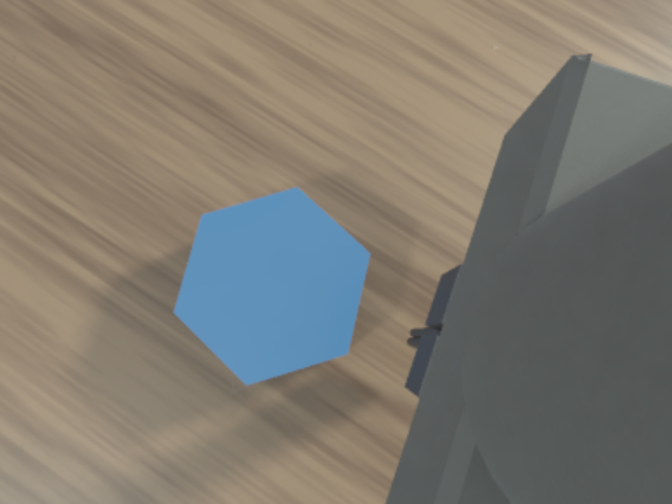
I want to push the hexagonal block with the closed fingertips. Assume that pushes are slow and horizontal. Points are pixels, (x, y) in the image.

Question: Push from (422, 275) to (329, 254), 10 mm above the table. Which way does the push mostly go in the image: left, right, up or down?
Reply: left

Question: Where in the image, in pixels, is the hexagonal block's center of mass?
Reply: (277, 286)

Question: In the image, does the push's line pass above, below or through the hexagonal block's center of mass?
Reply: Above it

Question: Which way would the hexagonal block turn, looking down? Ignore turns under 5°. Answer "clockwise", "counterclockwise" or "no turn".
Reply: counterclockwise
